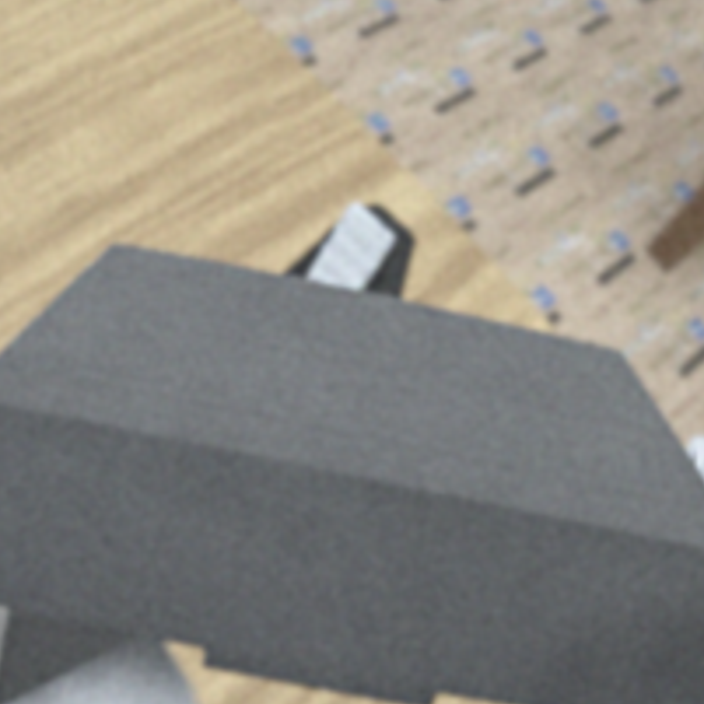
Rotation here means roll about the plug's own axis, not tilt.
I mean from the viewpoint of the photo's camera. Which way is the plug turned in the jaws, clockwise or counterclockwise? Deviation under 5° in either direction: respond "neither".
Clockwise

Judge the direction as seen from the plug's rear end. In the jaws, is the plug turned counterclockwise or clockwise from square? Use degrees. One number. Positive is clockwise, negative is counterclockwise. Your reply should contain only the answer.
12

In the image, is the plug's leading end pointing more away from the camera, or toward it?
Away

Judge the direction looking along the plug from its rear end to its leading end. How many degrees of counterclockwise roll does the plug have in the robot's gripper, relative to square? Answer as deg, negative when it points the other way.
-12

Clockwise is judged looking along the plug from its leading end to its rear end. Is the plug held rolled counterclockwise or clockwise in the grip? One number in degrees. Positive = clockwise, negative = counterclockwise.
-12
